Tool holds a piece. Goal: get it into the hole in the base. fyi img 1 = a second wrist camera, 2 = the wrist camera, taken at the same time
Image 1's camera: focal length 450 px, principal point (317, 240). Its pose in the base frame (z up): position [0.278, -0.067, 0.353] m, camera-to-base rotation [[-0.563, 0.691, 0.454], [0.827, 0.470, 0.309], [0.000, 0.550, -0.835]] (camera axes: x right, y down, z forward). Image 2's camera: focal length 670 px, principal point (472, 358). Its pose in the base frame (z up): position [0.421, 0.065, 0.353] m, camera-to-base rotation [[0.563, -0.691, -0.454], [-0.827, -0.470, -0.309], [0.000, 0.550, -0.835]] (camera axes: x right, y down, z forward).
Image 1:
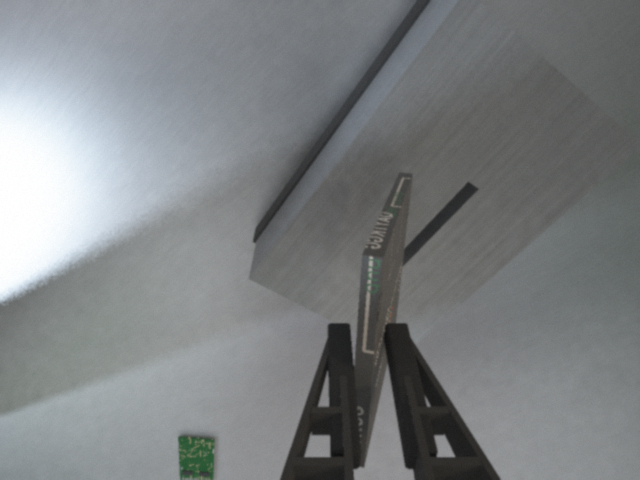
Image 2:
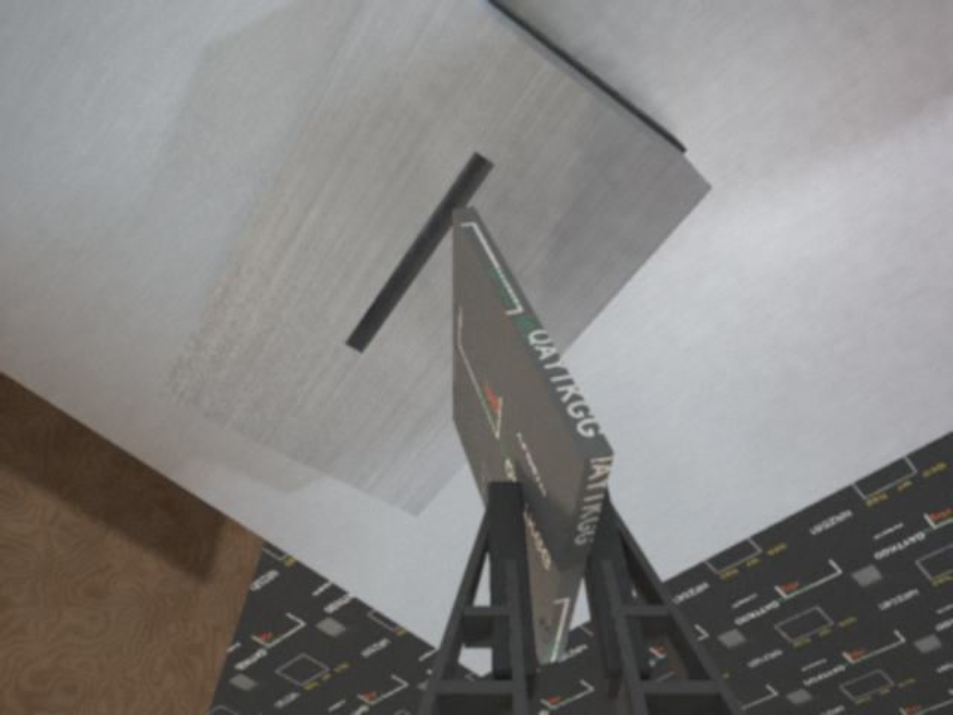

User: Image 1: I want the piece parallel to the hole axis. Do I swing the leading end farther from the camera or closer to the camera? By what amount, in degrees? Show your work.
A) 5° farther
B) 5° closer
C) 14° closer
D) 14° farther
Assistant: Leading end at (397, 254)
50 mm back along its center line: (377, 323)
If it were straight, that would be at (421, 347)
The difference has a component of 28.0 px closer to the camera
At about 2.33 px/mm, that's 28.0 / 2.33 = 12.0 mm
Its tail end leans asin(12.0 / 50) = 14° that way, so its leading end points farther from the camera
So: C

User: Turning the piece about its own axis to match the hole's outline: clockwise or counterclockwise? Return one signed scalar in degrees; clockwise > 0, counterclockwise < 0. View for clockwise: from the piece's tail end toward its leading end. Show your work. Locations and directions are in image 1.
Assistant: Across its leading end, its midline runs from (391, 254) to (403, 255)
Matched to the hole, that would run from (392, 251) to (402, 258)
So it's rolled about 34° counterclockwise
So: 34

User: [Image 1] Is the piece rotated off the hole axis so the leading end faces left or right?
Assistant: right

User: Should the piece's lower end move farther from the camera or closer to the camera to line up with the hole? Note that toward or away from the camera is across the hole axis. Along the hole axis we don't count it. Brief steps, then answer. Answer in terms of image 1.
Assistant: Image 1: leading end at (397, 254), hole at (418, 242)
Image 2: leading end at (461, 325), hole at (413, 261)
Let g be the gap along the axis, d the offset away from image 1's camera, and s the offset to the right in image 1
s ≈ -10.0 mm
In image 1 it looks 2.2 mm out along the axis: 0.58 g + 0.81 d + 0.03 s = 2.2
In image 2 it looks 13.8 mm out along the axis: 0.43 g - 0.77 d + 0.47 s = 13.8
Solving: g = 21.3 mm, d = -12.1 mm
So: farther
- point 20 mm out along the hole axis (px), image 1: (427, 269)
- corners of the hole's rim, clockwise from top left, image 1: (468, 181), (479, 189), (376, 294), (366, 288)
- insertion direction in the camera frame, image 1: [0.00, -0.55, 0.84]
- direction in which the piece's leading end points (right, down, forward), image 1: [0.28, -0.39, 0.88]
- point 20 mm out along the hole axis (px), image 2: (407, 295)
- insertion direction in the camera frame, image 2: [0.00, -0.55, 0.84]
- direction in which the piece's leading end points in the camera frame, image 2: [-0.28, -0.65, 0.71]
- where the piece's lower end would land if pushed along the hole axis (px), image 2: (462, 287)
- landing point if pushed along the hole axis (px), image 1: (390, 227)

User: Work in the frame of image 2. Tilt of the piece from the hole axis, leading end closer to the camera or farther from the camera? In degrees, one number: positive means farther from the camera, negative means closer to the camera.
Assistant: -7

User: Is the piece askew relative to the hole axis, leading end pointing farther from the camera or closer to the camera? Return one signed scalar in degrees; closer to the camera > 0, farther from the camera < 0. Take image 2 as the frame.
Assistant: 7

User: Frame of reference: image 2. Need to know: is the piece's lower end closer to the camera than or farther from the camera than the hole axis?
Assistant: farther

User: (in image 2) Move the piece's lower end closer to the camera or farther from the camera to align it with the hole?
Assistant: closer
